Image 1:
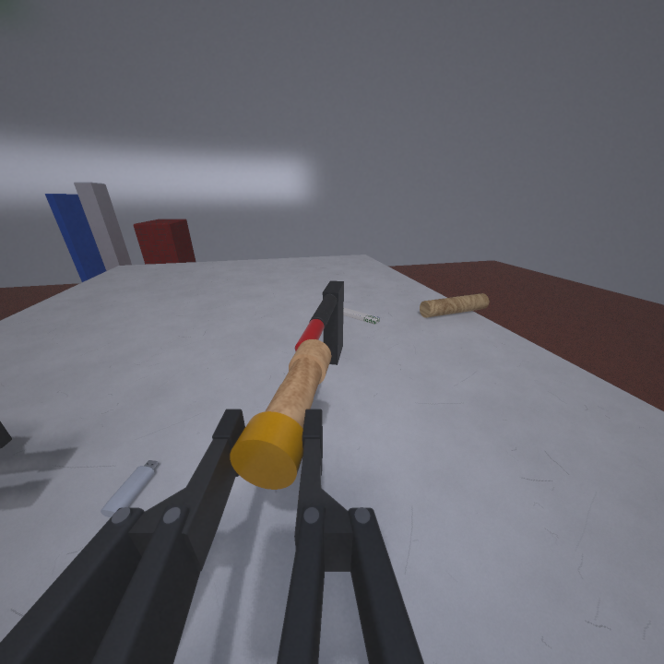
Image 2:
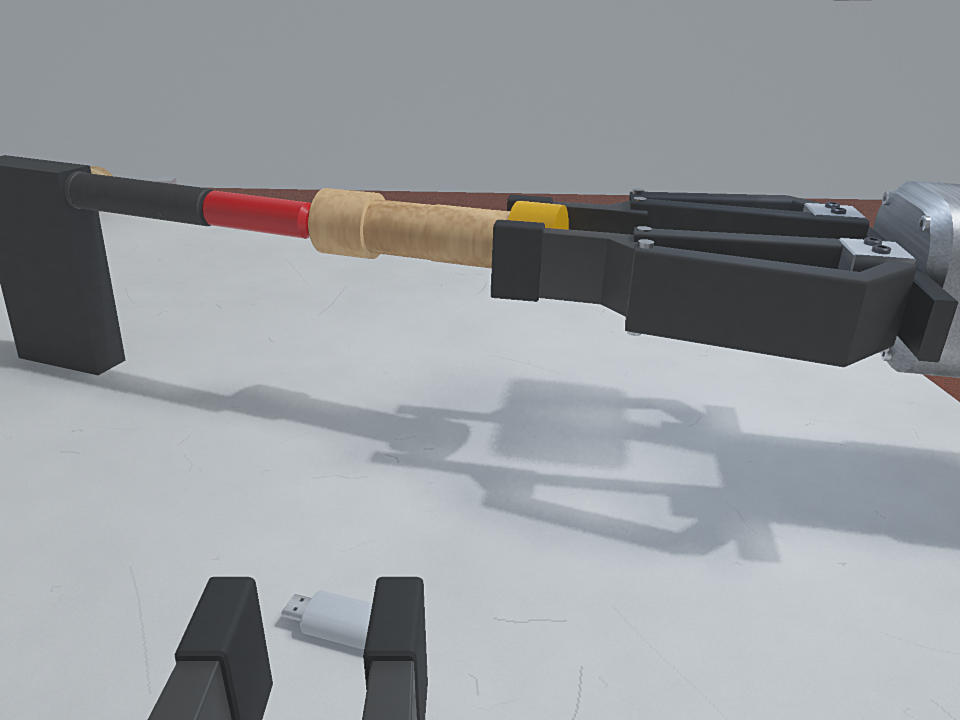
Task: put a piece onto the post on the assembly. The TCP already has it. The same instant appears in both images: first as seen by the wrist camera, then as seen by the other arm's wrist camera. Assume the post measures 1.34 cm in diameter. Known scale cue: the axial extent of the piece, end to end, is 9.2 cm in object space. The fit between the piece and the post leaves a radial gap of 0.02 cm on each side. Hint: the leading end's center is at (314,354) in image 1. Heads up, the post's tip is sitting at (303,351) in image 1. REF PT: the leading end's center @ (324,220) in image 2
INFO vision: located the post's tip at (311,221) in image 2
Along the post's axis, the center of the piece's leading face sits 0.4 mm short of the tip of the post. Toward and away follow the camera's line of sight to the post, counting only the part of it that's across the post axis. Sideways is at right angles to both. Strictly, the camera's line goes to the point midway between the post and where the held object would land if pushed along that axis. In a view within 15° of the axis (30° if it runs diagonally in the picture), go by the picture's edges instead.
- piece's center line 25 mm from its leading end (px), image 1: (305,374)
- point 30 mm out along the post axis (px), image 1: (289,375)
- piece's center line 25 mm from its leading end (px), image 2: (384,227)
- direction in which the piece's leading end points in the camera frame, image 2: [-0.95, -0.15, 0.28]
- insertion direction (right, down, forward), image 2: [-0.94, -0.17, 0.28]
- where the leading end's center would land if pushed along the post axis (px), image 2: (323,220)
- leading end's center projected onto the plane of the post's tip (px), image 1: (314,354)
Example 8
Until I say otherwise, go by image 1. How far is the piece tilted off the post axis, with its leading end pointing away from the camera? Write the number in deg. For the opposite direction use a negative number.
1
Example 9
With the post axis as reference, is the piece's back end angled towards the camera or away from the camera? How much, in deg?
1 deg towards
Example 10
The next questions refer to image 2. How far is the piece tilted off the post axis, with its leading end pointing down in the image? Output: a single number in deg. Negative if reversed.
1
